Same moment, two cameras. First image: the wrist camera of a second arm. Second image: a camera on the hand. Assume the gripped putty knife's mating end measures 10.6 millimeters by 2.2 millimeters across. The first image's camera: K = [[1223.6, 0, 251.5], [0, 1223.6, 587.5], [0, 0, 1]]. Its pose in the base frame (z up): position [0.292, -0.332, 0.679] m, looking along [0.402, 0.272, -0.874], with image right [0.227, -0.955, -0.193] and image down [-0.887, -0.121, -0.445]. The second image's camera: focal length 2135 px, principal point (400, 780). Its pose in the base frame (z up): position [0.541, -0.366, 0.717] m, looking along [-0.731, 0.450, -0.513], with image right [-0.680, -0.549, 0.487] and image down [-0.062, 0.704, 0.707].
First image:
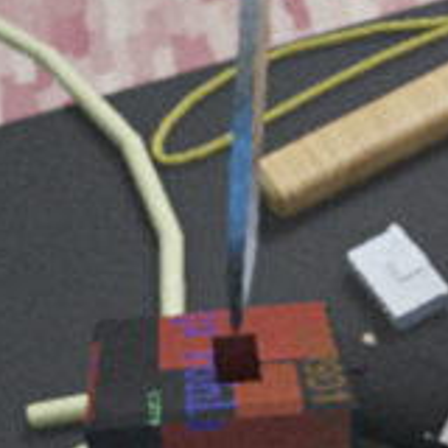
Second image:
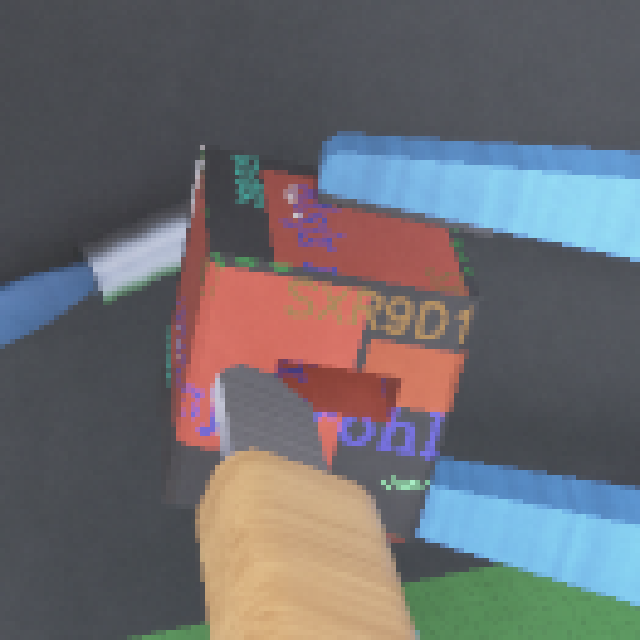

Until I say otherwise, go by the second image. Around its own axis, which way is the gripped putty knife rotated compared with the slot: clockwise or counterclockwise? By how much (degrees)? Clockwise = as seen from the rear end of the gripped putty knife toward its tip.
Clockwise, 11°
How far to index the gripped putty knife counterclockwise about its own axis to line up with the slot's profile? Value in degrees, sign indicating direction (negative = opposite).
11
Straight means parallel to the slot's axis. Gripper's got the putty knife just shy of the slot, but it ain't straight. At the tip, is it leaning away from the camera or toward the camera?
Away
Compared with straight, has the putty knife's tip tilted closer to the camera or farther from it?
Farther from the camera.
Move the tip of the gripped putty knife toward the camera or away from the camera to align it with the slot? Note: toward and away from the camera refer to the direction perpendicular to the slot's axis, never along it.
Away
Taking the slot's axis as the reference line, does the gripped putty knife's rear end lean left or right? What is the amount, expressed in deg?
Right, 2°
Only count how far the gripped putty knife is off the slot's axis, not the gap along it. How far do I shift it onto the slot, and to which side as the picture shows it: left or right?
8.3 mm to the right
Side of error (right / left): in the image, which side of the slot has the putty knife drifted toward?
Left
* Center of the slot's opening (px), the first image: (236, 358)
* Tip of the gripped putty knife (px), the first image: (237, 326)
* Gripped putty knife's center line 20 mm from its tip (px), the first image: (246, 166)
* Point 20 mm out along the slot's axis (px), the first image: (223, 192)
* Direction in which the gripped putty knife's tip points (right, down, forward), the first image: [-0.06, 0.82, 0.57]
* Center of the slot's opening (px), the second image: (335, 391)
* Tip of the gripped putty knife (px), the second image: (256, 373)
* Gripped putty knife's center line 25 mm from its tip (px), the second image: (274, 455)
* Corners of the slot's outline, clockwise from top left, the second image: (278, 358), (402, 378), (391, 423), (268, 403)
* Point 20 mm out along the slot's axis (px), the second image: (350, 477)
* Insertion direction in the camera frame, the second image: [-0.10, -0.59, 0.80]
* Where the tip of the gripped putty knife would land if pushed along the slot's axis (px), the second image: (256, 372)
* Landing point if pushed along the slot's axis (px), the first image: (237, 328)
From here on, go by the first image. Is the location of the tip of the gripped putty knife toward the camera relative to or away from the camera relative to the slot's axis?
Away
